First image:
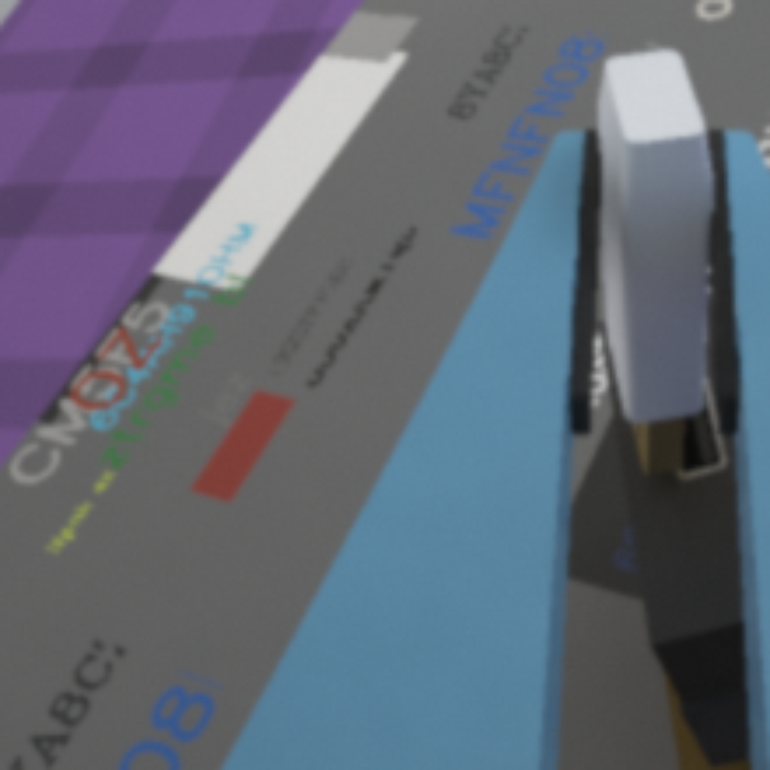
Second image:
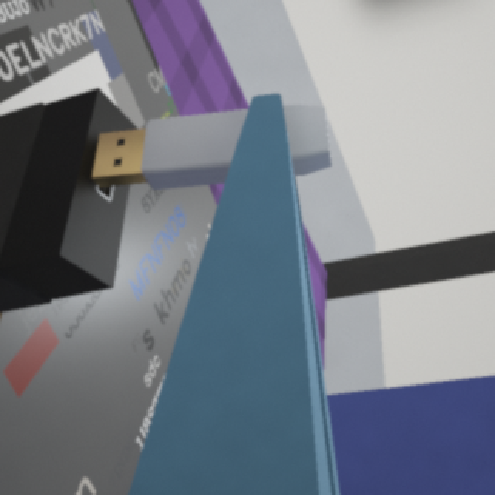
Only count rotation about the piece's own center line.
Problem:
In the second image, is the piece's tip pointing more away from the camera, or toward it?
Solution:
away
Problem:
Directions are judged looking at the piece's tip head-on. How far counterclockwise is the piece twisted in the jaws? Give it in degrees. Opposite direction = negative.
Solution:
-11
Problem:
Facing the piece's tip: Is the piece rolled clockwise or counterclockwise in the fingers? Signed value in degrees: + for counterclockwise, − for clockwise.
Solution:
-11
